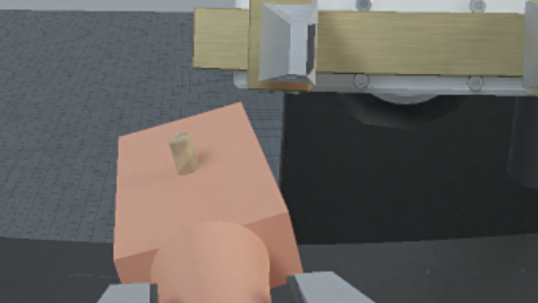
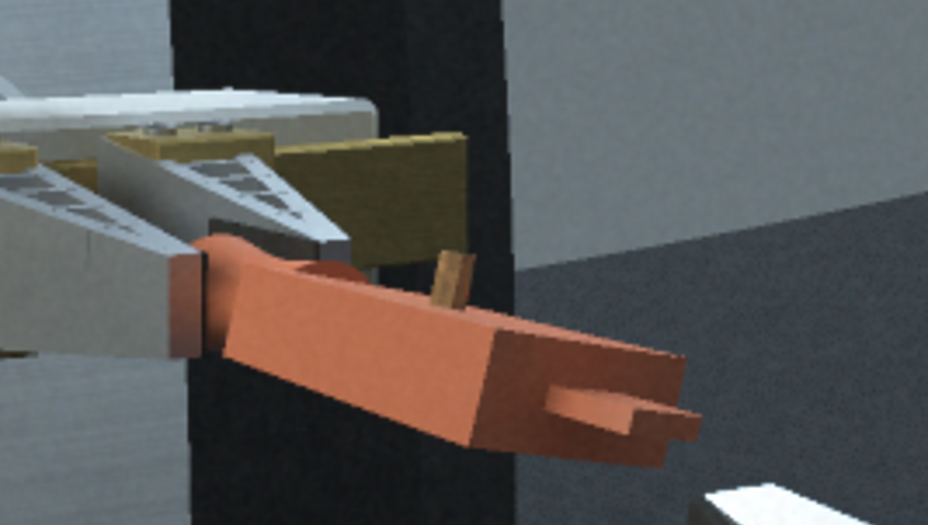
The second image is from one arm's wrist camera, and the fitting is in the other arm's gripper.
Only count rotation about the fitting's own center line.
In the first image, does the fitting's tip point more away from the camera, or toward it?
Away

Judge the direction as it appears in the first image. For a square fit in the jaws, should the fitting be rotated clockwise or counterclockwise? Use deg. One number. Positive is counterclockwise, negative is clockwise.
-14

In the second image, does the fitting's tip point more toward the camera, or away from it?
Toward

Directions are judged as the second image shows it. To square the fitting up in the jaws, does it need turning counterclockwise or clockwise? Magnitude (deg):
Counterclockwise, 14°

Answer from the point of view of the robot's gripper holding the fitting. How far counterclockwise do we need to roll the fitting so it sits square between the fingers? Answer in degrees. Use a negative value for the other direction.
-14
